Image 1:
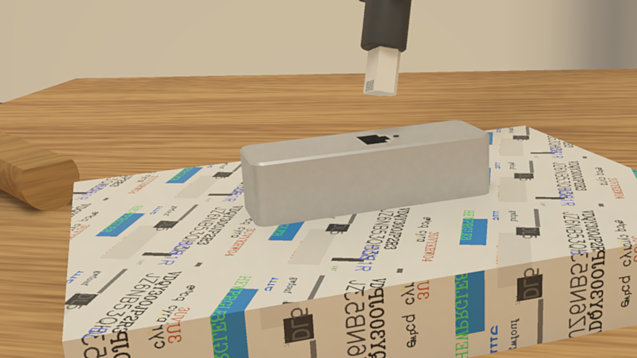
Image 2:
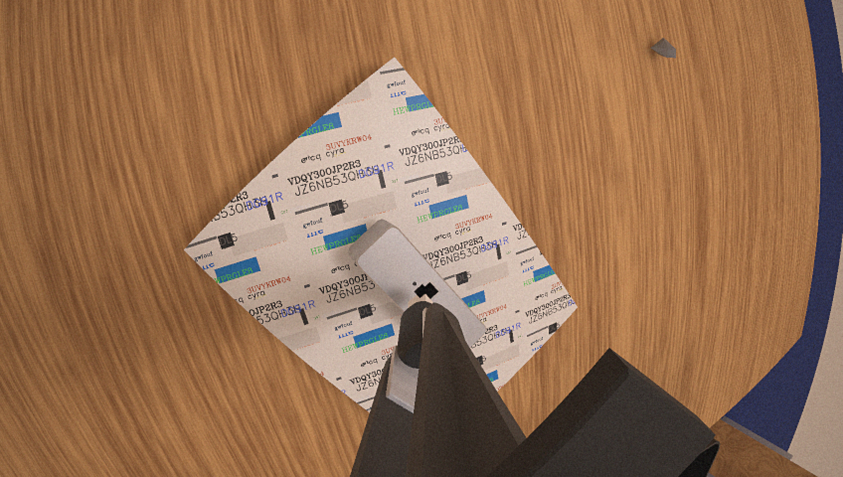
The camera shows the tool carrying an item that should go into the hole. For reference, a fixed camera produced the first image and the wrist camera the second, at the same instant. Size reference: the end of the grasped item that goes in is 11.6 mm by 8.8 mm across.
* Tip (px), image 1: (378, 93)
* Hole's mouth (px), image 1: (371, 139)
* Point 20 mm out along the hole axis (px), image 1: (369, 80)
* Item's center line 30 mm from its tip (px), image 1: (387, 5)
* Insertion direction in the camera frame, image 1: [0.06, 0.96, 0.28]
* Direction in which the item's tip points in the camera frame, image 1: [-0.11, 0.99, -0.01]
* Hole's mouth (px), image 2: (425, 295)
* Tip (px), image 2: (420, 306)
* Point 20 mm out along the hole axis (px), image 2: (440, 309)
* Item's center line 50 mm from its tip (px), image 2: (420, 355)
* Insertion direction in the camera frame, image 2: [-0.34, -0.19, 0.92]
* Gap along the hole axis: 14 mm
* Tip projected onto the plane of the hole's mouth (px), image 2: (410, 297)
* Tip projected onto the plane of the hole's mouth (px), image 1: (379, 134)
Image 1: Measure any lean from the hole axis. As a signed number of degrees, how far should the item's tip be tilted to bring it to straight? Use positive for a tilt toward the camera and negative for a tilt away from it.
-18°
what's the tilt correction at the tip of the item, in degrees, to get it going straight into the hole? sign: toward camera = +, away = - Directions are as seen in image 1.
-18°
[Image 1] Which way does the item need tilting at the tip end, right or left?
Right
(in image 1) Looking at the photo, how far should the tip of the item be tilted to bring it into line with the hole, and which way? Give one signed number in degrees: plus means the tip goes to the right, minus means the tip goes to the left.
8°
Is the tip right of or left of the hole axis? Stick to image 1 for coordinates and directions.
Right
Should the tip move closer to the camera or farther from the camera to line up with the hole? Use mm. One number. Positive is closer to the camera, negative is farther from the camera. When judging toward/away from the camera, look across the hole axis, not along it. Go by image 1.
7
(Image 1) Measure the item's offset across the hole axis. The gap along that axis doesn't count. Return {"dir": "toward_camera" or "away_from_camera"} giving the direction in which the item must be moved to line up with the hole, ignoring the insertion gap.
{"dir": "toward_camera"}
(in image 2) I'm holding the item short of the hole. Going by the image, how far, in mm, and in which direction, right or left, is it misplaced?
8 mm, left
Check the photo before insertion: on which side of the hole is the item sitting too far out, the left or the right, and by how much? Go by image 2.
The left, 8 mm
